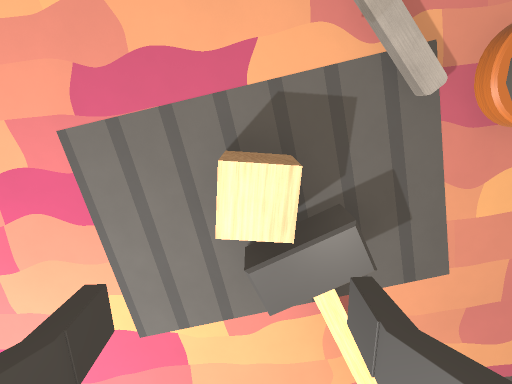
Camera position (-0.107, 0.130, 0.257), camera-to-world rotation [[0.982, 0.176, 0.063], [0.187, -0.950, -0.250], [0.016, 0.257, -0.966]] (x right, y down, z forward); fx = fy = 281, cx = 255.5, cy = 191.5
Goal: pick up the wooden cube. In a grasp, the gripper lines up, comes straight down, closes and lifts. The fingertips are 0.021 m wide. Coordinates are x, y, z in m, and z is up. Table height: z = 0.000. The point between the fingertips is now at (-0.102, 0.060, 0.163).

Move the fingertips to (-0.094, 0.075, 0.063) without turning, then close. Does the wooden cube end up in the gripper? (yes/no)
no
